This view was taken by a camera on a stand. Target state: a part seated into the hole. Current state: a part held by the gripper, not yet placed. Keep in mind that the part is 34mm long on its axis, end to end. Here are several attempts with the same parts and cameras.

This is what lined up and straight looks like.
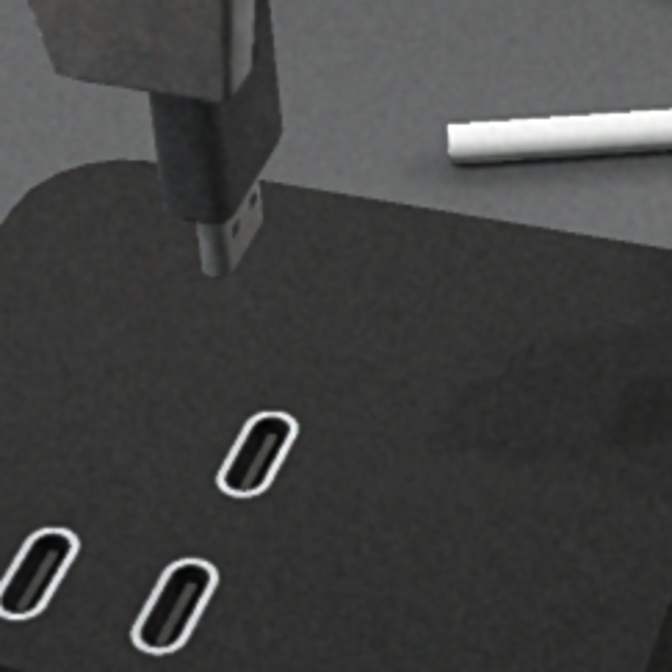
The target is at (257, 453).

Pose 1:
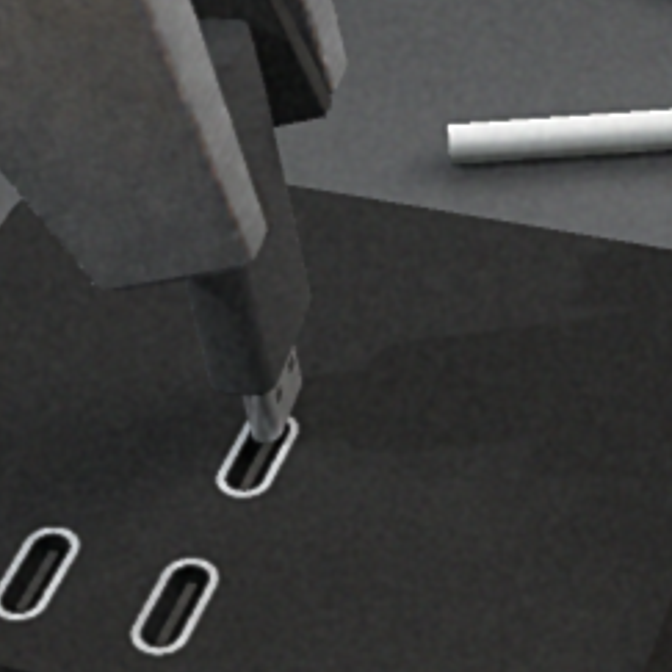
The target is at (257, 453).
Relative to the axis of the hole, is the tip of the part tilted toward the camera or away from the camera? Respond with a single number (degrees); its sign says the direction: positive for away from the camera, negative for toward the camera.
-1

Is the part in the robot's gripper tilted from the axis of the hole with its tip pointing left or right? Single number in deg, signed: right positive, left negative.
5
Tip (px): (277, 409)
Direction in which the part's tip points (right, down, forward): [0.22, 0.83, 0.52]

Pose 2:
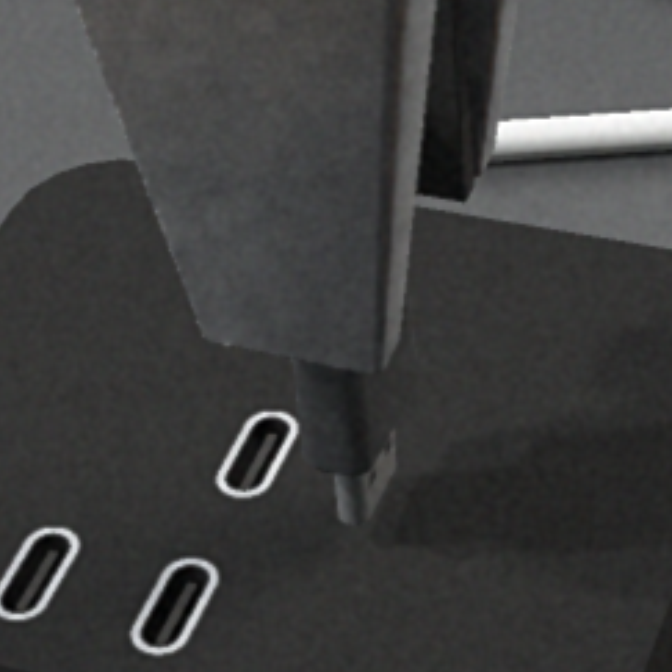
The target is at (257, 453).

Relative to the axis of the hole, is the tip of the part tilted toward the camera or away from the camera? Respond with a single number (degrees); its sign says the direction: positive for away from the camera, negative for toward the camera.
-2

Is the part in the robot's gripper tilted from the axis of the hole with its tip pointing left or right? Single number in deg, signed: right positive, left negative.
0
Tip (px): (367, 491)
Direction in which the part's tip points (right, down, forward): [0.13, 0.85, 0.52]

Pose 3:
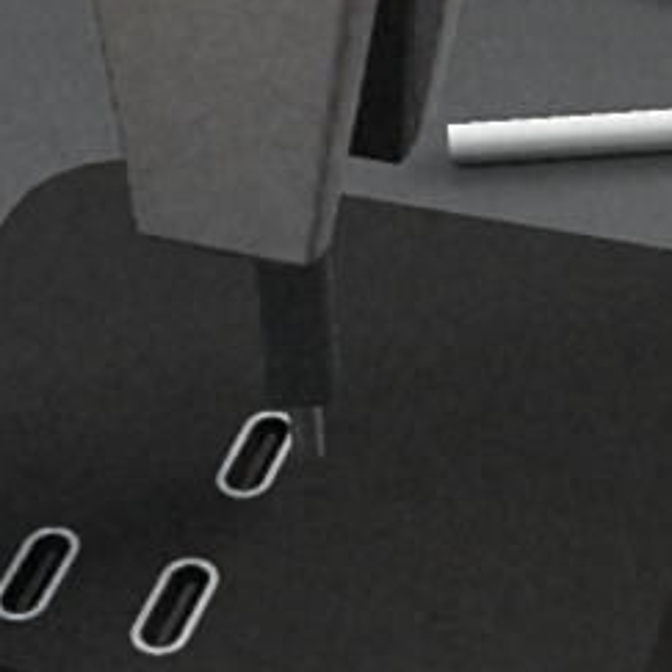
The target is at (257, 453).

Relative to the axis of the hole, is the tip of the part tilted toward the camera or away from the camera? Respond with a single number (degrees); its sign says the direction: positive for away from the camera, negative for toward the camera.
-3

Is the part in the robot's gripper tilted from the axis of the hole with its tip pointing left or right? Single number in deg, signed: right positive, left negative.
-1
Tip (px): (305, 429)
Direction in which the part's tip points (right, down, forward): [0.11, 0.86, 0.50]

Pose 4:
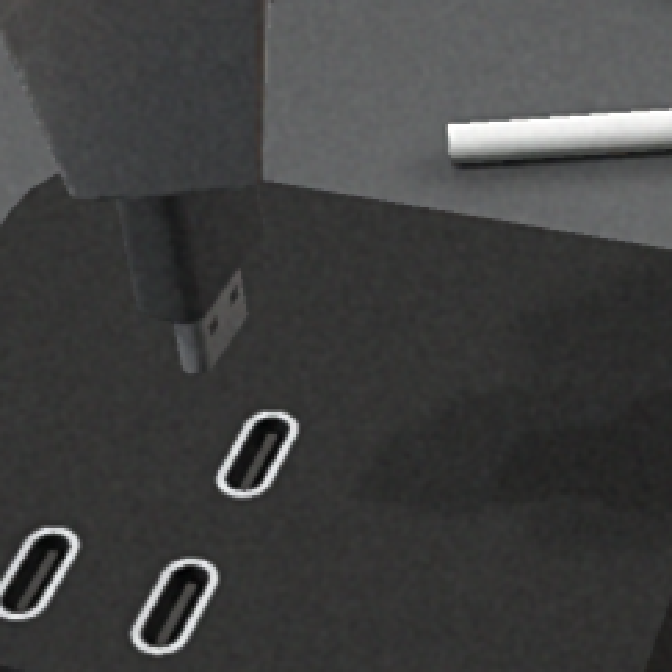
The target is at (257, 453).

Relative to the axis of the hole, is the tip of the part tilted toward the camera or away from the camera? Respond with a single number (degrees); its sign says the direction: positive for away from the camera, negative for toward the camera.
-1

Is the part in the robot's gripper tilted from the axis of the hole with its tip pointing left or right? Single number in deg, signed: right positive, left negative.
2
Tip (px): (215, 341)
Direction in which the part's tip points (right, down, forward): [0.17, 0.83, 0.53]

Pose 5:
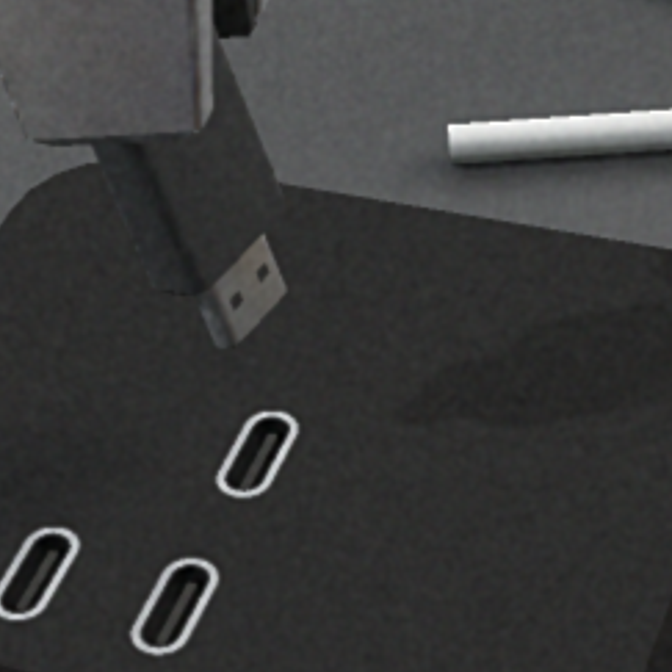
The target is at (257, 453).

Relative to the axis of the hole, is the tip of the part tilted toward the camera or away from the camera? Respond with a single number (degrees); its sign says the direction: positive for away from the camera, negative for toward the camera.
-8

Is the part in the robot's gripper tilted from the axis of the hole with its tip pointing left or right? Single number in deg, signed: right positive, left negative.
14
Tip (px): (251, 318)
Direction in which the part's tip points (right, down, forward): [0.37, 0.84, 0.40]

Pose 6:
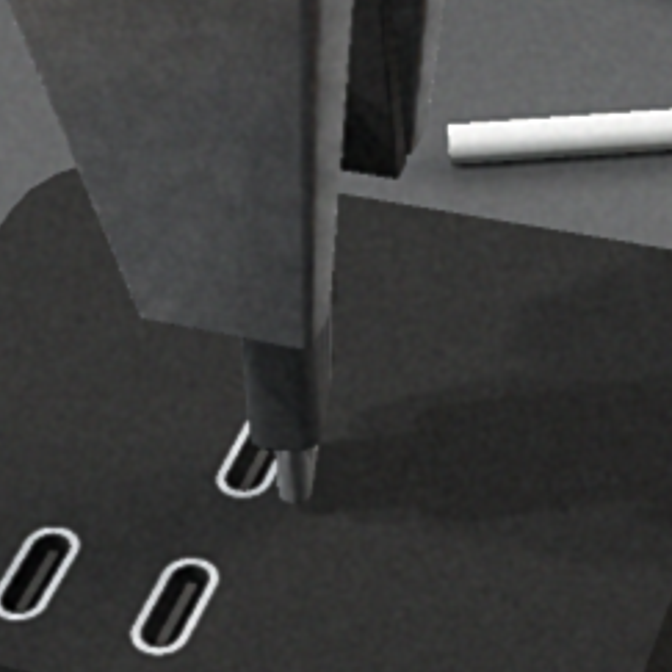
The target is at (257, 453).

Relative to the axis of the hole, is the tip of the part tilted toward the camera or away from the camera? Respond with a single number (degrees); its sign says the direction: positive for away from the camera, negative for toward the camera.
-3

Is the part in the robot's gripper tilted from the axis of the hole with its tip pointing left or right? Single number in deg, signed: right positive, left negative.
-1
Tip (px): (299, 470)
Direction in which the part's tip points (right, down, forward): [0.11, 0.86, 0.50]

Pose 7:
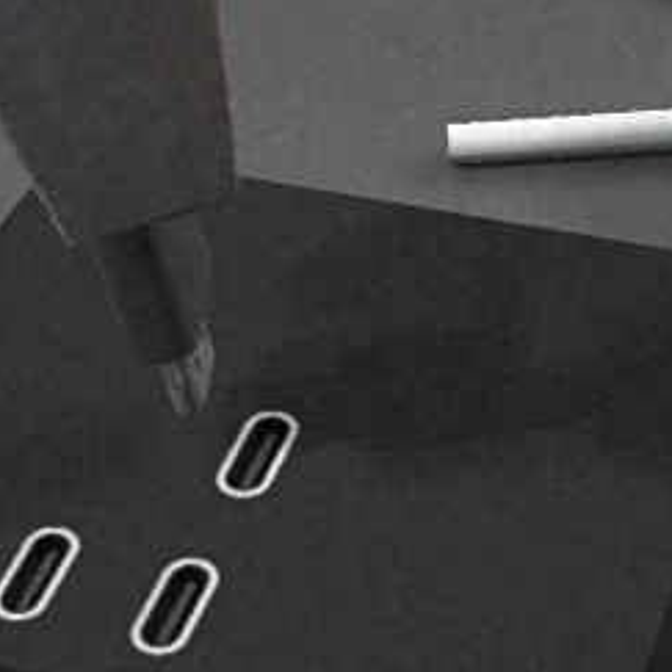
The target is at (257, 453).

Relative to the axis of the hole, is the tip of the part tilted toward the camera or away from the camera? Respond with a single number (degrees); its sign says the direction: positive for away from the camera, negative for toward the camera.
-5

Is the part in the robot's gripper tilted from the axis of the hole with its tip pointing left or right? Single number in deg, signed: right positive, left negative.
9
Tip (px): (195, 383)
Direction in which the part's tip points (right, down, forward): [0.28, 0.84, 0.45]
